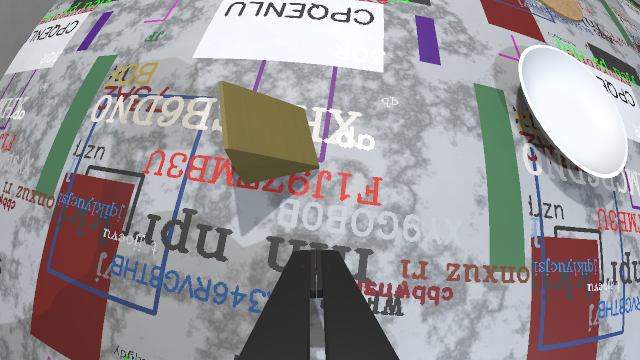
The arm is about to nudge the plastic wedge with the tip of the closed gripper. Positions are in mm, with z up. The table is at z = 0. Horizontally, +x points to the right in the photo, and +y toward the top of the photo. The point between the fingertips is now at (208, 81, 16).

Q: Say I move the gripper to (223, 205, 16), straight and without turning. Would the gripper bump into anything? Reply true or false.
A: false

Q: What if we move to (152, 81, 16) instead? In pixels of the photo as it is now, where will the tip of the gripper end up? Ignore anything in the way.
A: (194, 249)

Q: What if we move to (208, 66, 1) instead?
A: (315, 288)

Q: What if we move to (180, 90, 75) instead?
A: (212, 185)
